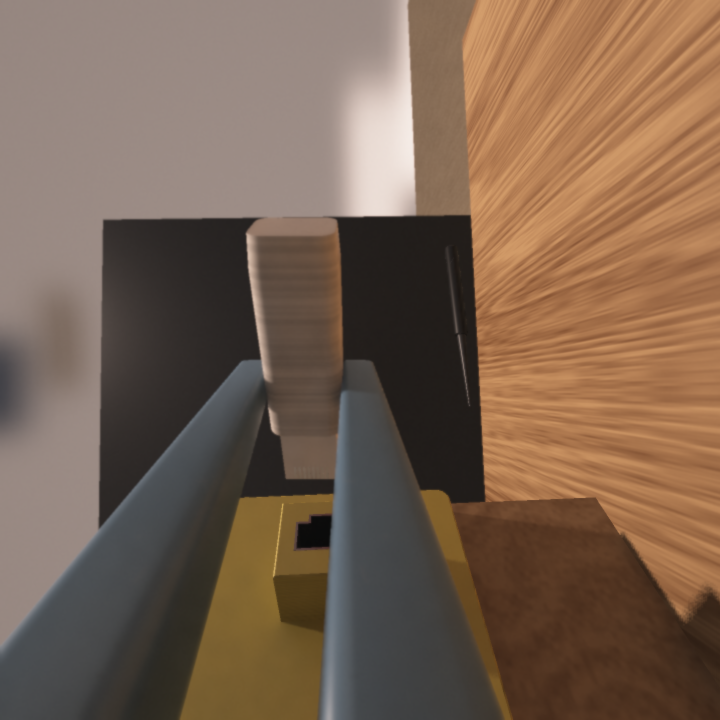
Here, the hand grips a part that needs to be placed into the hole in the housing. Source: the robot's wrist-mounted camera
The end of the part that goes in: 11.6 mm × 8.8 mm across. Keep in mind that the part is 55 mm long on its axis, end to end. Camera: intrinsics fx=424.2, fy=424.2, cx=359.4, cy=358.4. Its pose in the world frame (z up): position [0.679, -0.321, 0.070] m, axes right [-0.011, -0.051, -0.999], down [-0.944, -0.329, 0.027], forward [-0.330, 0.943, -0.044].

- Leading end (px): x=313, y=468
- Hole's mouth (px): x=321, y=534
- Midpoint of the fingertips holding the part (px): x=307, y=368
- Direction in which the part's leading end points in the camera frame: [0.00, 0.85, 0.53]
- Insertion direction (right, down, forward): [0.00, 0.85, 0.53]
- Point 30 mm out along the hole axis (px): x=314, y=449
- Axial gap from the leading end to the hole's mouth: 23.6 mm
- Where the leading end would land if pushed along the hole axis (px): x=318, y=533
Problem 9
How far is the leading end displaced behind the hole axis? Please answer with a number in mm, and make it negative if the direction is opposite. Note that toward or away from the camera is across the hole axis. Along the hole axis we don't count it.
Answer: 0.4
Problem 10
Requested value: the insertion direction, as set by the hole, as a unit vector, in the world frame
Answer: [-0.98, 0.22, 0.00]
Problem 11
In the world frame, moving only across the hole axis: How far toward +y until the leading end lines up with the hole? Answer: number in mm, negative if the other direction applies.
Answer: -0.3
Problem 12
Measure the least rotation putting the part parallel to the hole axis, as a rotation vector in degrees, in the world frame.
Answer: [0, 0, 0]
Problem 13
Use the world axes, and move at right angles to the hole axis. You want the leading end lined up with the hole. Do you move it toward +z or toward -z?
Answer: -z
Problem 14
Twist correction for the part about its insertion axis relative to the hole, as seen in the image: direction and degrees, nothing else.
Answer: counterclockwise 3°
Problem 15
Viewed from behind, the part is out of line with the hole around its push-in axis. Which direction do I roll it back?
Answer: Counterclockwise
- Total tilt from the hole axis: 0 degrees
